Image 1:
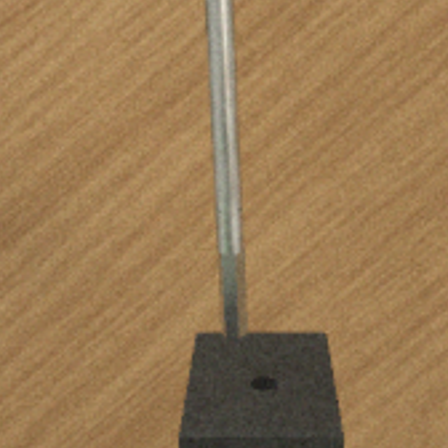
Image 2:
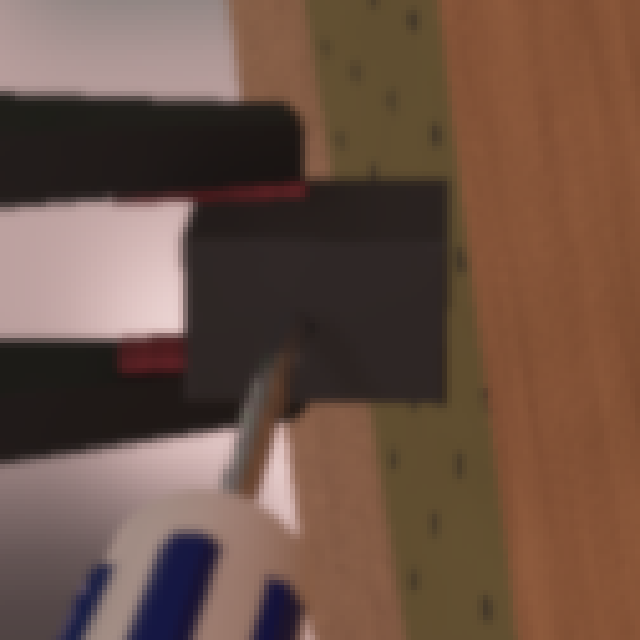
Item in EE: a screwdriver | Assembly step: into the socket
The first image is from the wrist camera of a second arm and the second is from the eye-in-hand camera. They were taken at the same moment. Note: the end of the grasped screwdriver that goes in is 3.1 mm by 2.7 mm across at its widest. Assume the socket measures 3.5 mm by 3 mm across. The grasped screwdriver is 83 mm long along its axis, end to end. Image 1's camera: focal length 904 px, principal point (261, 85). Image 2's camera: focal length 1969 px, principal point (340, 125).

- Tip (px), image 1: (234, 333)
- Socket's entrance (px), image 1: (263, 383)
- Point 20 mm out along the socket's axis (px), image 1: (263, 210)
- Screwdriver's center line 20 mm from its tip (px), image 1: (226, 161)
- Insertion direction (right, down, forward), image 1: [0.00, 0.99, 0.15]
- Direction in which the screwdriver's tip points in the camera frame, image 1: [0.04, 0.98, 0.21]
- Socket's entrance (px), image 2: (295, 327)
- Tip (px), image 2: (292, 322)
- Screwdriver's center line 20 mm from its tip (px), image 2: (260, 422)
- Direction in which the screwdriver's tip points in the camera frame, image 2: [0.11, -0.31, 0.95]
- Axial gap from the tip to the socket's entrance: 5.8 mm
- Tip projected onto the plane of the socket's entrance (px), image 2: (297, 295)
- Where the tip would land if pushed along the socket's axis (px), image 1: (234, 382)
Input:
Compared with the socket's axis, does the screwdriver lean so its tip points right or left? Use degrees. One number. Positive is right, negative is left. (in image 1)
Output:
+2.1
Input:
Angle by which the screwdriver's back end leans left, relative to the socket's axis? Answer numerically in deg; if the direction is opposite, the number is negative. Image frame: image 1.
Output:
+2.1
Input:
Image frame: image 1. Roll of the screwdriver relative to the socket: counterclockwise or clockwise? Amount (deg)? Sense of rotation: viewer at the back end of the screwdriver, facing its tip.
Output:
Hard to tell from this view: somewhere between 2.0 deg counterclockwise and 38.0 deg counterclockwise. I'd look again from closer, or from another side.
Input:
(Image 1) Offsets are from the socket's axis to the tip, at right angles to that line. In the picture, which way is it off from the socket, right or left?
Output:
left
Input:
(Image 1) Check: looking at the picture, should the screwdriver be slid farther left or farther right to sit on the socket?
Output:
Farther right
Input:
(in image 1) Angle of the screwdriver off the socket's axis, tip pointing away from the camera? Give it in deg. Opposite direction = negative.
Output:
+3.2
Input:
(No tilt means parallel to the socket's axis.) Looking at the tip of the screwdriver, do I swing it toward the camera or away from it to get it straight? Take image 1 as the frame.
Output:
Toward
